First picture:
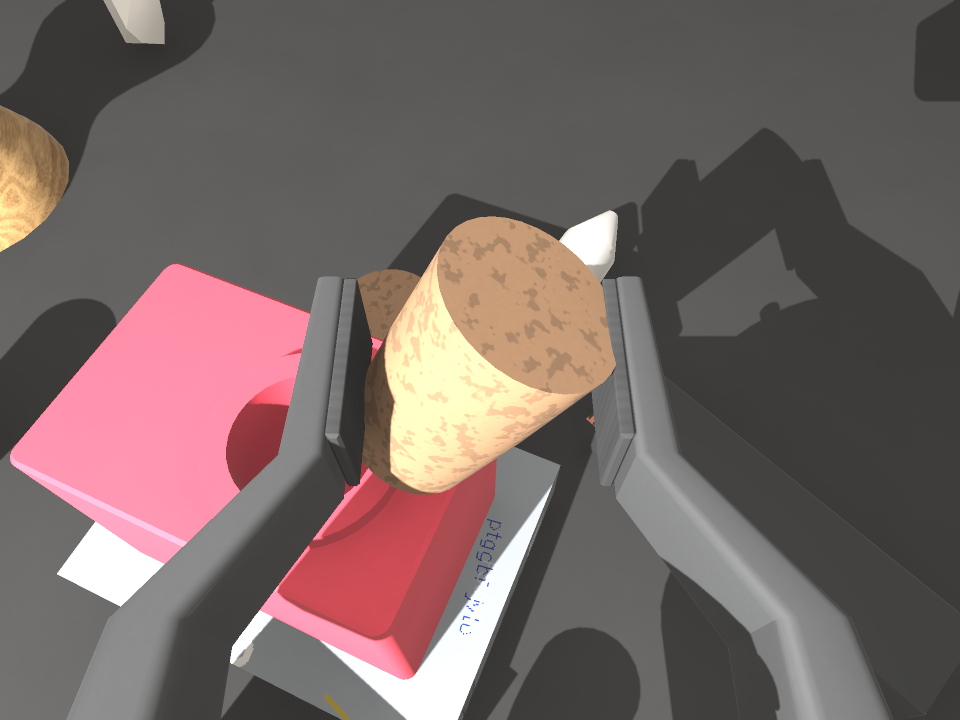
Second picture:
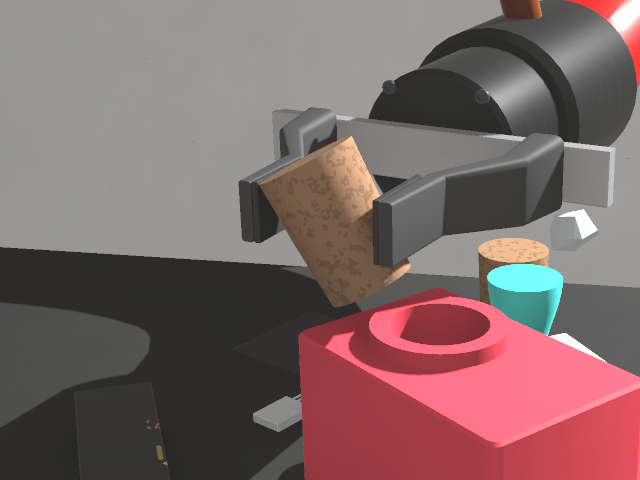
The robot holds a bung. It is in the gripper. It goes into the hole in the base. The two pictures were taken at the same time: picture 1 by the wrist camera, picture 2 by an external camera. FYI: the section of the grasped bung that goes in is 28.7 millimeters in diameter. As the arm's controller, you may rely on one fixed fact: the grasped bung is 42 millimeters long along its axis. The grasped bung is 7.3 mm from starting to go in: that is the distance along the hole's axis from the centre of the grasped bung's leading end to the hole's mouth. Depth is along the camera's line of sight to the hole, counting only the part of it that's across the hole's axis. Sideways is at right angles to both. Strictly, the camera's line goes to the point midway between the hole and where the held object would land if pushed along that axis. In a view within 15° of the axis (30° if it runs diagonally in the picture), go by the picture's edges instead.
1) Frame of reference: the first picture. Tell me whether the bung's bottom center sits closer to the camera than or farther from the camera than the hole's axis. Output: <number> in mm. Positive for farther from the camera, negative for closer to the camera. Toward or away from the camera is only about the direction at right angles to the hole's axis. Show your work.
The first picture: bottom at (414,428), hole at (302,440)
The second picture: bottom at (371,285), hole at (439,323)
Let g be the gap along the axis, d the offset away from the first picture's camera, and s the offset to the right in the first picture
s ≈ 20.5 mm
In the first picture it looks -7.6 mm out along the axis: 0.47 g + 0.87 d - 0.13 s = -7.6
In the second picture it looks 11.1 mm out along the axis: 0.91 g - 0.41 d + 0.03 s = 11.1
Solving: g = 7.2 mm, d = -9.6 mm
=> -9.6
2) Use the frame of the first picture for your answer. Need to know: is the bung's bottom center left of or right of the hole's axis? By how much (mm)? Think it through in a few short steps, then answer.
Bottom at (414,428), hole at (302,440)
Gap along the axis ≈ 7.3 mm
Pushed straight in, it lands at (417,444)
Its miss has a component of 107.5 px right
Scale that way ≈ 5.25 px/mm
Offset = 107.5 / 5.25 = 20.5 mm
=> right, 20.5 mm
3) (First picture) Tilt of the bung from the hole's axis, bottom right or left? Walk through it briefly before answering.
Bottom at (414,428)
30 mm back along its center line: (493,343)
If it were straight, that would be at (398,341)
The difference has a component of 90.2 px right
At about 6.53 px/mm, that's 90.2 / 6.53 = 13.8 mm
Its tail end leans asin(13.8 / 30) = 27° that way, so its bottom points left
=> left
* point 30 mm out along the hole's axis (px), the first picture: (260,360)
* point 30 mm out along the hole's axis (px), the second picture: (439,225)
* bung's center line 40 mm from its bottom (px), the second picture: (307,165)
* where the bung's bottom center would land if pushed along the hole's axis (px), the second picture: (371,308)
